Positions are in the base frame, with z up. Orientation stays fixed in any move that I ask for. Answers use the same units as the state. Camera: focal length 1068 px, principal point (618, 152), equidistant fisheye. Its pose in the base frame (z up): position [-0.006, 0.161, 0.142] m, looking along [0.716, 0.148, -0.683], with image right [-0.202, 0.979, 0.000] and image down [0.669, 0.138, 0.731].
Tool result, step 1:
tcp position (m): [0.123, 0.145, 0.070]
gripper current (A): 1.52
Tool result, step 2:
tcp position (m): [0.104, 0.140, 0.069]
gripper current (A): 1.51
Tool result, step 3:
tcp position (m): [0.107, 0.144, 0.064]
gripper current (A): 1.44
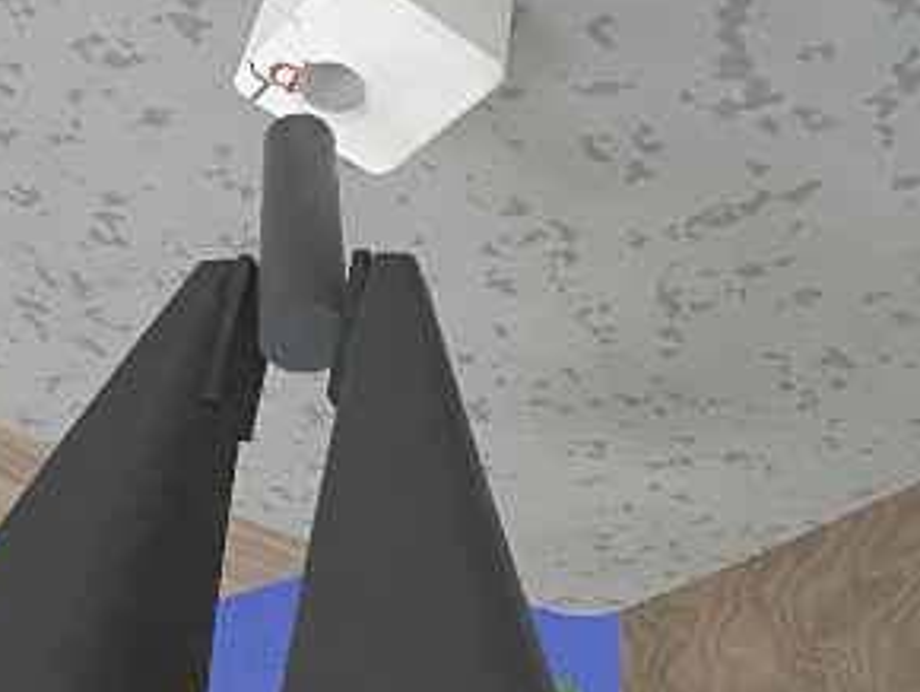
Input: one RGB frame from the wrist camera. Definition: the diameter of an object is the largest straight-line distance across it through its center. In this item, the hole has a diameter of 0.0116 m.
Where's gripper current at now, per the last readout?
1.44 A
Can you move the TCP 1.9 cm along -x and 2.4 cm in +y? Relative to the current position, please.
[-0.019, 0.024, 0.000]
